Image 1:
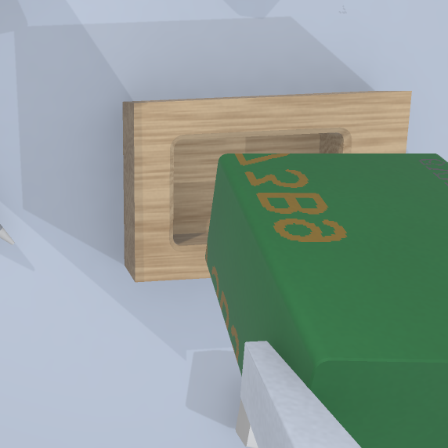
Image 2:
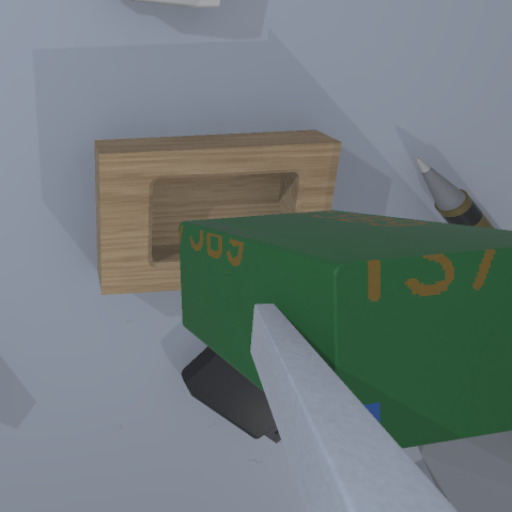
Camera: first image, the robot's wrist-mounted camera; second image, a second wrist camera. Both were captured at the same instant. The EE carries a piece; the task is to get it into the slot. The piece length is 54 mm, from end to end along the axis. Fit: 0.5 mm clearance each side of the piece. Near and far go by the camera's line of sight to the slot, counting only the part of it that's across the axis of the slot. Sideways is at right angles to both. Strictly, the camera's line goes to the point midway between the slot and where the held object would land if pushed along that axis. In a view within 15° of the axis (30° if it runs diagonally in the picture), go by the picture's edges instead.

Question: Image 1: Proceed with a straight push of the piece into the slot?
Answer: No. Swing the piece's back end 19° up in the image, pivoting on its leading end. Then slide it straight in.
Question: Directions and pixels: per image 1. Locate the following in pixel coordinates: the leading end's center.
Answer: [315, 211]
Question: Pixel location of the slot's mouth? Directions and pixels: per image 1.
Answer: [259, 190]
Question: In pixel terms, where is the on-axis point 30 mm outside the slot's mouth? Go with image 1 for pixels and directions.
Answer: [323, 217]
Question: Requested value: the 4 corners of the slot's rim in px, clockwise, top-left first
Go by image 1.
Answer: [175, 140], [347, 132], [339, 238], [174, 247]
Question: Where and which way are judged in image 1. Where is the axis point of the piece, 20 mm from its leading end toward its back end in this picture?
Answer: [355, 270]
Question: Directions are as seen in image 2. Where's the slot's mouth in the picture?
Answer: [225, 220]
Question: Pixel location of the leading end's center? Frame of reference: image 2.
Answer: [261, 268]
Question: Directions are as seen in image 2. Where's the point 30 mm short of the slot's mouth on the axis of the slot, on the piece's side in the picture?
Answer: [267, 273]
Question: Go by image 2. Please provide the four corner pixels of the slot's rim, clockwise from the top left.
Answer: [153, 180], [302, 173], [291, 257], [152, 265]
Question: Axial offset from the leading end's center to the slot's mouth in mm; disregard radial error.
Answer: 26.6 mm
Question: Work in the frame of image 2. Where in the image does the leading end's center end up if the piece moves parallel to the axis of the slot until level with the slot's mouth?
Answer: [225, 222]
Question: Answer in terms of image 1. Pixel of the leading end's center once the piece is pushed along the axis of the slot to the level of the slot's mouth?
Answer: [259, 188]
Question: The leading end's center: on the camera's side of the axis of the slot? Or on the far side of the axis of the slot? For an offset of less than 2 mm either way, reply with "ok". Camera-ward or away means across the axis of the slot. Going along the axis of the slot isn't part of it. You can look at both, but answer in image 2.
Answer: ok
